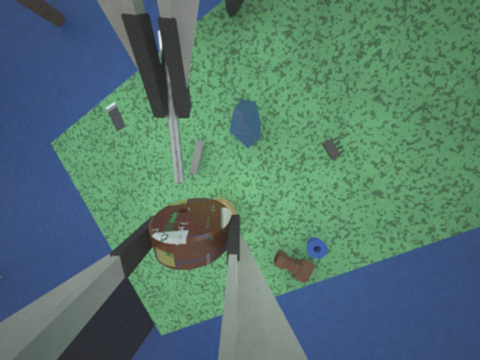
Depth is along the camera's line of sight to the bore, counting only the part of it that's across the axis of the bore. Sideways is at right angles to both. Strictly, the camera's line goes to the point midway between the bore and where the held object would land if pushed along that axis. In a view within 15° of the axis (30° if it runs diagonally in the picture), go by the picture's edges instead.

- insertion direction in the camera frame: [0.01, 0.94, 0.35]
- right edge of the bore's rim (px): (188,209)
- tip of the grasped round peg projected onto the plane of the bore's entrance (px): (184,209)
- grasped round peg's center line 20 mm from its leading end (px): (176,145)

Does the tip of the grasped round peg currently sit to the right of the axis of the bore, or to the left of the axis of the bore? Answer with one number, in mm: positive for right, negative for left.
0.2

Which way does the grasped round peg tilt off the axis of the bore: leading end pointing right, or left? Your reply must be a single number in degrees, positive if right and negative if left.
-2

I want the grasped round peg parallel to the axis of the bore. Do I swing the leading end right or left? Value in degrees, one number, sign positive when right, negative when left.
2

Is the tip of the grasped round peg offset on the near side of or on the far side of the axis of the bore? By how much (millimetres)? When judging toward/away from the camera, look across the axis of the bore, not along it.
1.5 mm to the far side

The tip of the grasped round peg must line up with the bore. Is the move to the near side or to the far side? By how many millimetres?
1.5 mm to the near side
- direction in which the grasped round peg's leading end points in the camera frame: [-0.02, 0.94, 0.33]
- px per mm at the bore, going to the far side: 0.9

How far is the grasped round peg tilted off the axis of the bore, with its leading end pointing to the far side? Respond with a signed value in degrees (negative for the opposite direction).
-1
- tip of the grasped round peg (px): (180,182)
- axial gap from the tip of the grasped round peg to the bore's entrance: 16.5 mm
